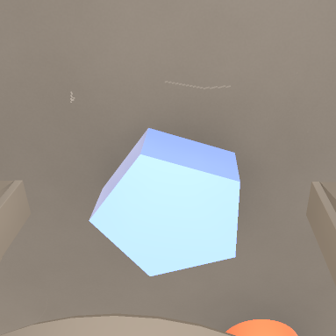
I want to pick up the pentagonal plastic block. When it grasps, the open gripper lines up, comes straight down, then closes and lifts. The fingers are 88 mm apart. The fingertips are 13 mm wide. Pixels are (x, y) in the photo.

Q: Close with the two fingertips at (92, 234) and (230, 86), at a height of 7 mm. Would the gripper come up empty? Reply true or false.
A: false
